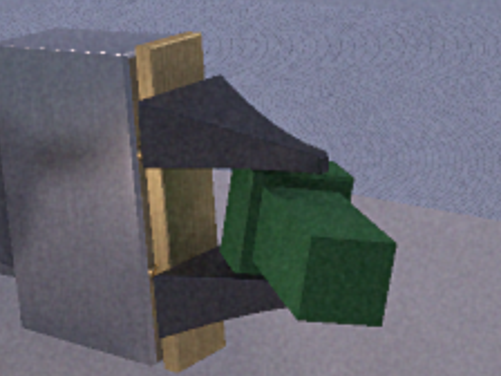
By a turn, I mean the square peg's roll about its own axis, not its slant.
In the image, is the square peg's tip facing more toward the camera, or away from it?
Toward

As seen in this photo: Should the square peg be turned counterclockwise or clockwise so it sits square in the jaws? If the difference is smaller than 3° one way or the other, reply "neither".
Counterclockwise

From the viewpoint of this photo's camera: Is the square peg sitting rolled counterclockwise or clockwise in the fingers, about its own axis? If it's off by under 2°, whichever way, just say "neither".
Clockwise

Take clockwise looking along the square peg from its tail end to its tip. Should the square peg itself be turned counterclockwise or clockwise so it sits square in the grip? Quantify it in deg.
13° clockwise
